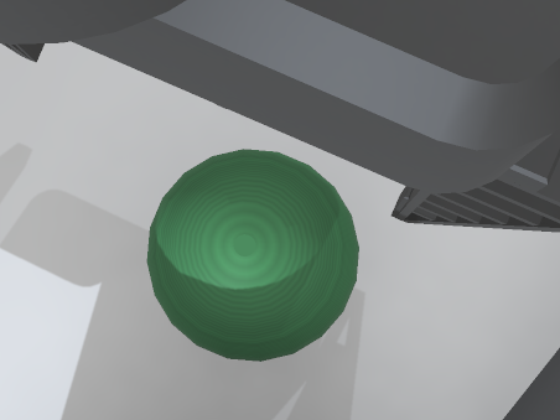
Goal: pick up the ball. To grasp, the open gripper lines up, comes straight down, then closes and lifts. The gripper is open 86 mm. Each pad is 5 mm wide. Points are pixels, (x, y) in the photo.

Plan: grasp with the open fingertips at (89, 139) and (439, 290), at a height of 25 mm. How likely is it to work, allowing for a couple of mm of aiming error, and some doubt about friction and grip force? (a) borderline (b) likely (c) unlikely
a
